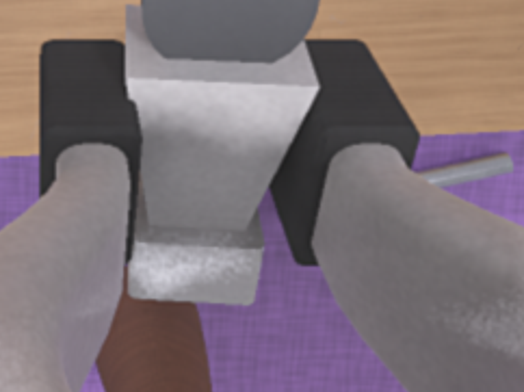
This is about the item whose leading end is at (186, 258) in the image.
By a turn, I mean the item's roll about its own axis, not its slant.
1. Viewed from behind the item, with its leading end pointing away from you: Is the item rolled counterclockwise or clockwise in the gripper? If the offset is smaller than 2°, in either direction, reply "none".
clockwise
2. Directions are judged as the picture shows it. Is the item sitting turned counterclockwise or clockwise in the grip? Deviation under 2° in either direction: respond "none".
clockwise
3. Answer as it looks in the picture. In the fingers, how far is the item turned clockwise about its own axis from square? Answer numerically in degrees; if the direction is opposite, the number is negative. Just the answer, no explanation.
5
